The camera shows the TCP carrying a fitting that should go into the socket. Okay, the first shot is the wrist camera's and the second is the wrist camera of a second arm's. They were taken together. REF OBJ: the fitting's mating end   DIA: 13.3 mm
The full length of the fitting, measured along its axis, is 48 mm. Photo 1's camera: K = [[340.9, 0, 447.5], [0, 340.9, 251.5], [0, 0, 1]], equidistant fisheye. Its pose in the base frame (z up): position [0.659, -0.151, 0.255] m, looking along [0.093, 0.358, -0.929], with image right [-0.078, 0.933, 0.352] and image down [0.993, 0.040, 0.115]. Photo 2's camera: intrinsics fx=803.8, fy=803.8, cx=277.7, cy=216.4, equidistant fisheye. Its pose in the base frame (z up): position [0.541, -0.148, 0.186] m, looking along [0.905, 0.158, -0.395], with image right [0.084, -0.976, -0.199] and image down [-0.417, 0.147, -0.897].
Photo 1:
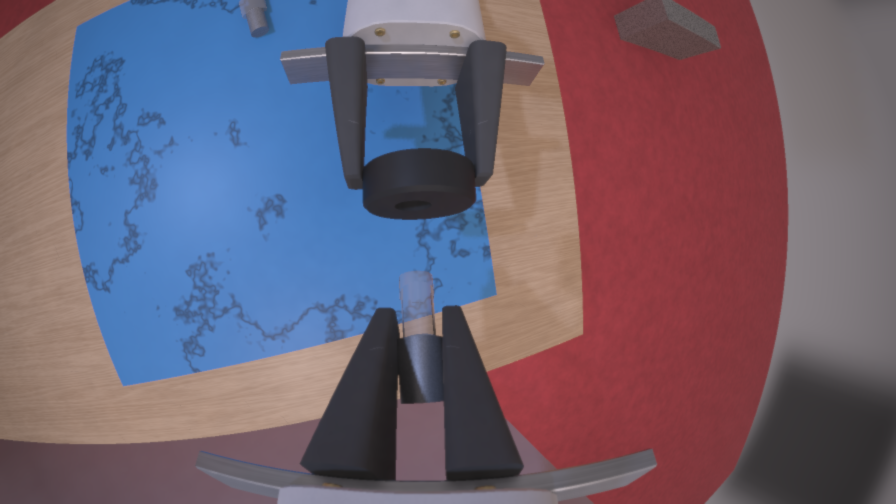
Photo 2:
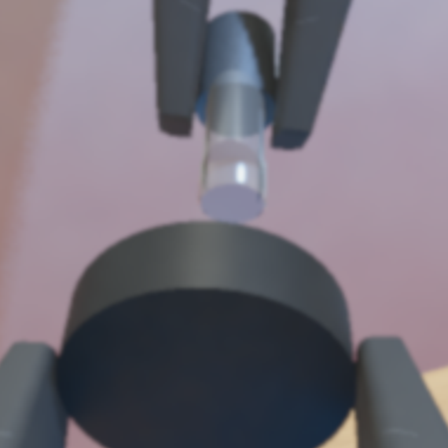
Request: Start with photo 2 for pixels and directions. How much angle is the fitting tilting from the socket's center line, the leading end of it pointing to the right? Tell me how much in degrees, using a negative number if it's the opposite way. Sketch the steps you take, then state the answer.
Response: Leading end at (232, 204)
30 mm back along its center line: (236, 93)
If it were straight, that would be at (235, 121)
The difference has a component of 0.1 px to the left
At about 4.54 px/mm, that's 0.1 / 4.54 = 0.0 mm
Its tail end leans asin(0.0 / 30) = 0° that way
So: 0
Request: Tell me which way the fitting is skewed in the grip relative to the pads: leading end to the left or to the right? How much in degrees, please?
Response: Right, 3 degrees
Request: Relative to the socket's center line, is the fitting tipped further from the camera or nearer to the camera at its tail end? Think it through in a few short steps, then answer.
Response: Leading end at (232, 204)
30 mm back along its center line: (236, 93)
If it were straight, that would be at (235, 121)
The difference has a component of 30.3 px nearer to the camera
At about 3.88 px/mm, that's 30.3 / 3.88 = 7.8 mm
Its tail end leans asin(7.8 / 30) = 15° that way, so its leading end points further from the camera
So: Nearer
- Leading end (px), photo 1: (415, 276)
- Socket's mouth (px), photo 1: (413, 205)
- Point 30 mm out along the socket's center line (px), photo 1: (416, 280)
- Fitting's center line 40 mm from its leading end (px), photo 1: (422, 379)
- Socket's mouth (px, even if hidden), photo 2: (226, 310)
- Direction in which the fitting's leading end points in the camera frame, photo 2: [0.01, 0.81, -0.59]
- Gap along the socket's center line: 28.5 mm
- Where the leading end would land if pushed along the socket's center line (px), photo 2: (228, 309)
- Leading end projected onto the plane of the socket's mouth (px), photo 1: (412, 205)
